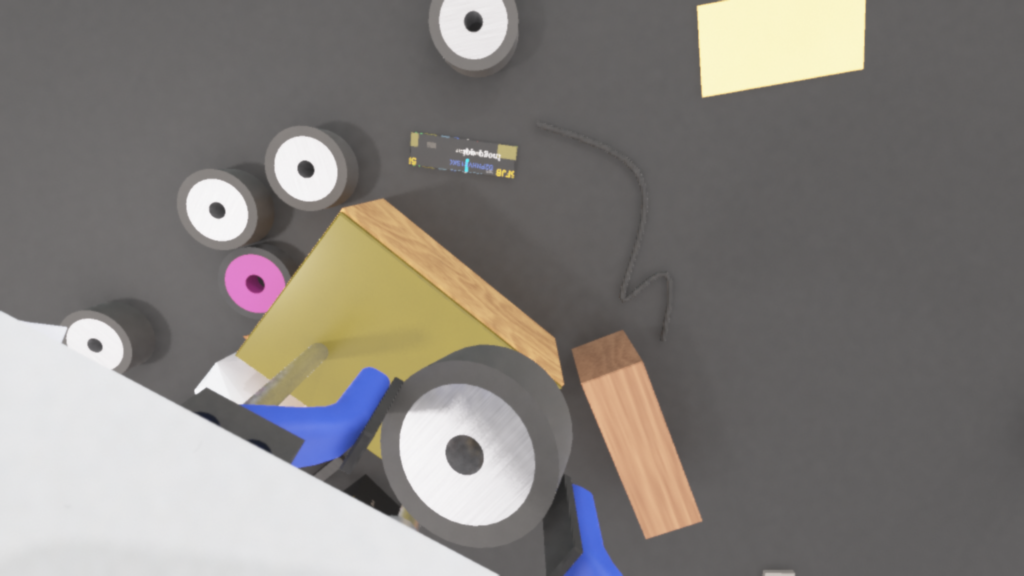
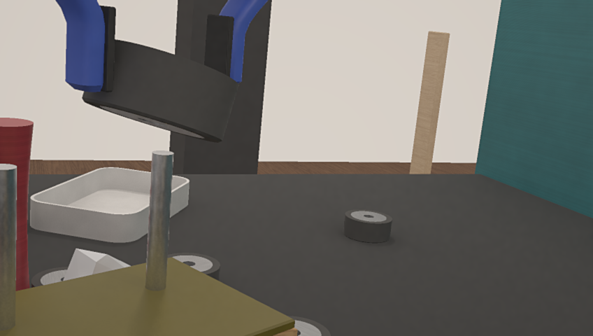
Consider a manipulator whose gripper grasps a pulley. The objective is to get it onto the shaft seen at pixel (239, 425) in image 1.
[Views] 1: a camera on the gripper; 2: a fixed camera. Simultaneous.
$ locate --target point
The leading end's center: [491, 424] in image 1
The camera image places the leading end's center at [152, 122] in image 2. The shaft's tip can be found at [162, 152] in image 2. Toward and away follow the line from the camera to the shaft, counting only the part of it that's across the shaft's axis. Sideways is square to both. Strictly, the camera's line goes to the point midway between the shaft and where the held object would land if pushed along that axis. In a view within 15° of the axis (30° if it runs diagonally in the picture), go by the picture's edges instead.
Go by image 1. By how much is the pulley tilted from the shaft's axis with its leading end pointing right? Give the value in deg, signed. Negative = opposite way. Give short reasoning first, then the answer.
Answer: Leading end at [491, 424]
10 mm back along its center line: [478, 439]
If it were straight, that would be at [488, 446]
The difference has a component of 12.3 px left
At about 3.88 px/mm, that's 12.3 / 3.88 = 3.2 mm
Its rear end leans asin(3.2 / 10) = 19° that way, so its leading end points right
=> 19

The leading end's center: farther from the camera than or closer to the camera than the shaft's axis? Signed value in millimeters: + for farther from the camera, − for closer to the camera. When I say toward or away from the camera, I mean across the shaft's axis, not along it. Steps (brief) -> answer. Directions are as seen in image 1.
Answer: Image 1: leading end at [491, 424], shaft at [239, 425]
Image 2: leading end at [152, 122], shaft at [162, 152]
Let g be the gap along the axis, d the offset away from image 1's camera, and s the offset to the right in image 1
s ≈ 63.8 mm
In image 1 it looks -38.2 mm out along the axis: 0.69 g + 0.7 d - 0.18 s = -38.2
In image 2 it looks 9.2 mm out along the axis: 0.98 g + 0.15 d - 0.14 s = 9.2
Solving: g = 28.7 mm, d = -66.4 mm
=> -66.4

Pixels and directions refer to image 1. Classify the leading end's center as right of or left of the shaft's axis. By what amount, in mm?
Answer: Right, 63.8 mm

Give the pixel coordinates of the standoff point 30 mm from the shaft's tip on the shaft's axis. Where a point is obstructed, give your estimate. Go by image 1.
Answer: [175, 483]

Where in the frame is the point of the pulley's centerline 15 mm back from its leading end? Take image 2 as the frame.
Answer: [166, 76]

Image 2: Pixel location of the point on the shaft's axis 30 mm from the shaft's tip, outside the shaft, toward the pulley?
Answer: [166, 85]

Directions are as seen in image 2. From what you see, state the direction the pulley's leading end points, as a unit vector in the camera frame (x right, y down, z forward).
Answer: [-0.28, 0.96, -0.05]

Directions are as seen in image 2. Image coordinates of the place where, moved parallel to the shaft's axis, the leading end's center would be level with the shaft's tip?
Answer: [148, 211]

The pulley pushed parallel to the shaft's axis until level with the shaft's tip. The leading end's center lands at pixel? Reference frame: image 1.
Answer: [496, 377]

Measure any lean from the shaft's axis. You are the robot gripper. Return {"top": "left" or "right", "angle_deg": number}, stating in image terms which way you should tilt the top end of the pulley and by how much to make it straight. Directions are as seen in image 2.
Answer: {"top": "left", "angle_deg": 13}

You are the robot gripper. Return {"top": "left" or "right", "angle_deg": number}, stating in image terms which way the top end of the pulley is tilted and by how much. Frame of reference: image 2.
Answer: {"top": "right", "angle_deg": 13}

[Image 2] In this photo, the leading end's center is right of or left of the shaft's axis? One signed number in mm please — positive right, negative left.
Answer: -4.2
